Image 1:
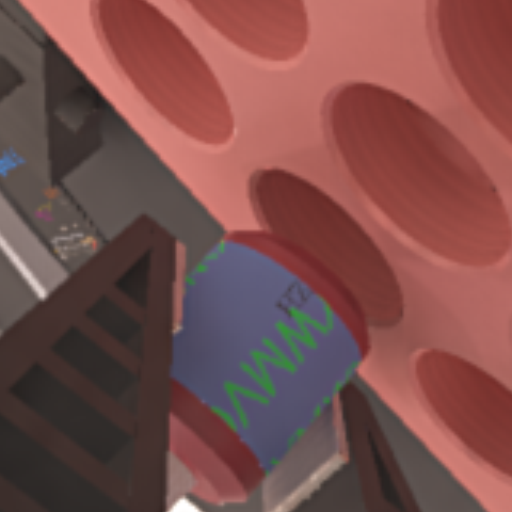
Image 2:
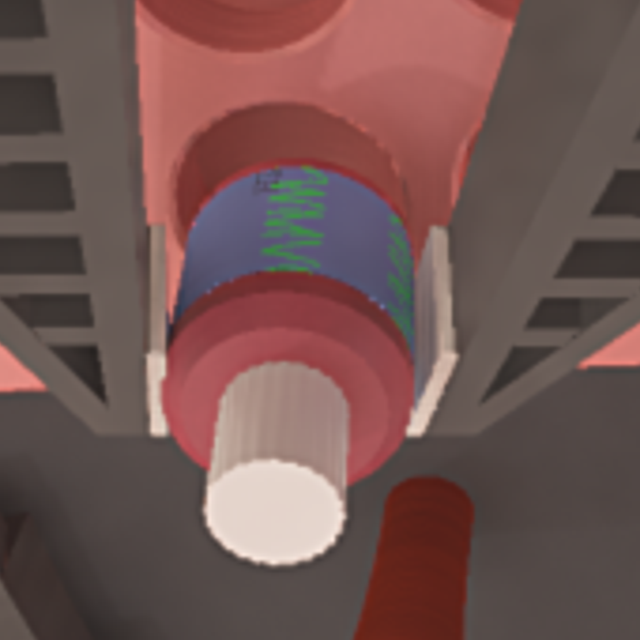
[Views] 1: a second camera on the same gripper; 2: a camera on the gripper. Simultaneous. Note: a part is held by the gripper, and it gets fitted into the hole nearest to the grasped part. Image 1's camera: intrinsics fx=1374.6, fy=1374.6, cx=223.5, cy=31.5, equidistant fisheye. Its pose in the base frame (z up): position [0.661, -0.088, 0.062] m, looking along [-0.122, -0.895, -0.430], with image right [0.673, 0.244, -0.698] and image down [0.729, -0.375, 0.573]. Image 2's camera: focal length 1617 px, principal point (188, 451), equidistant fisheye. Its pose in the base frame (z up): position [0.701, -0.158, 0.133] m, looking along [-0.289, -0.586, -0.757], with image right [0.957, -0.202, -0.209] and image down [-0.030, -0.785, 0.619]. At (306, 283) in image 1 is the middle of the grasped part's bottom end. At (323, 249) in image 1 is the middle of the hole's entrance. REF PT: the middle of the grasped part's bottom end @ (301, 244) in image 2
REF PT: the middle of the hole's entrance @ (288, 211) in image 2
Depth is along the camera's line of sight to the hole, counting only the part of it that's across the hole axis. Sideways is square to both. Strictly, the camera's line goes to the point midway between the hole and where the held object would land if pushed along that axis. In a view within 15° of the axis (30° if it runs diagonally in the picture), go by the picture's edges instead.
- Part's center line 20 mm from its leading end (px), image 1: (191, 415)
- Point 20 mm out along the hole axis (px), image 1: (196, 368)
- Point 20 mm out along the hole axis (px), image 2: (250, 330)
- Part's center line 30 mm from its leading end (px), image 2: (280, 451)
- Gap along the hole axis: 3.5 mm
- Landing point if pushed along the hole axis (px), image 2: (307, 225)
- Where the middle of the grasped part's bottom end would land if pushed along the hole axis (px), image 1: (328, 263)
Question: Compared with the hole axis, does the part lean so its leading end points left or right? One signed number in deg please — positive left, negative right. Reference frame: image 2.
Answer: 6
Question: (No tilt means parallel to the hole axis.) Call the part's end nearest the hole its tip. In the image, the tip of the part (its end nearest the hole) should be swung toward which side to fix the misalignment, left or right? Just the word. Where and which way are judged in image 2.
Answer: right
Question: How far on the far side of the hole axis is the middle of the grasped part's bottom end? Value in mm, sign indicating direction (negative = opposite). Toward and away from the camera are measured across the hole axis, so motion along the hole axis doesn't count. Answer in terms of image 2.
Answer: 0.9
